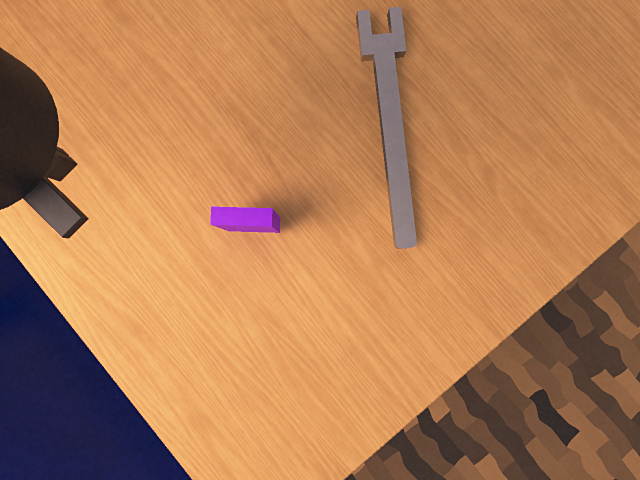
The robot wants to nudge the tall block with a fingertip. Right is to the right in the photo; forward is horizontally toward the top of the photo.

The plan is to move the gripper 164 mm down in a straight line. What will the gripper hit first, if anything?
Nothing
